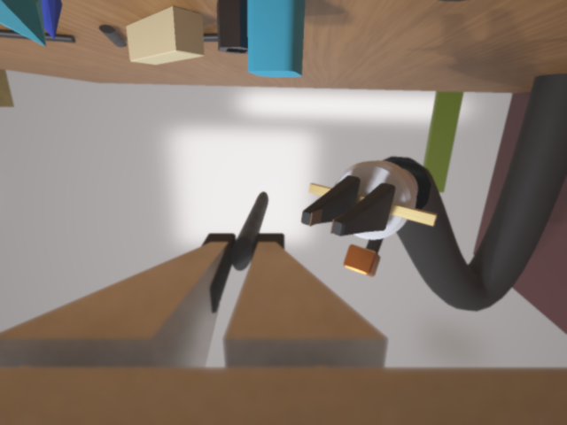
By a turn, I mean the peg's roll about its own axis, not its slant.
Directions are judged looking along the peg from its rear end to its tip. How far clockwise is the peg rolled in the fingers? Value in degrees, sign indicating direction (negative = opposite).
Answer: 12
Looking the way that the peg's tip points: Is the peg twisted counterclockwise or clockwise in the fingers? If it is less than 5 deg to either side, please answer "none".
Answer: Clockwise
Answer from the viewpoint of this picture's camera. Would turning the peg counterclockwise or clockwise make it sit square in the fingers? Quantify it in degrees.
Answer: Counterclockwise, 12 deg
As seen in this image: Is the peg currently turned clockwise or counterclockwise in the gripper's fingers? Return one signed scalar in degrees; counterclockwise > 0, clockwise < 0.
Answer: -12
